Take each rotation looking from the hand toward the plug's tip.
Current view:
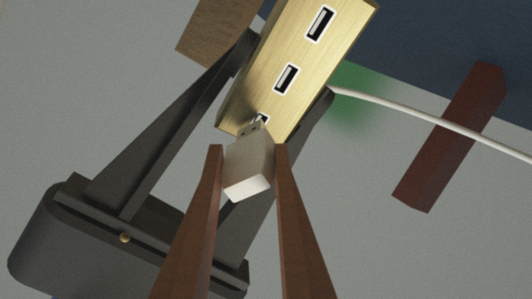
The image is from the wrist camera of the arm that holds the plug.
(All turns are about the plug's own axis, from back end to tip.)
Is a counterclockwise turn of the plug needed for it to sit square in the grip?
No
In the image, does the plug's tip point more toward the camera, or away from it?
Away
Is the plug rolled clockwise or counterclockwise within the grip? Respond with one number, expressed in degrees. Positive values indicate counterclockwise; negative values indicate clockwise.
29
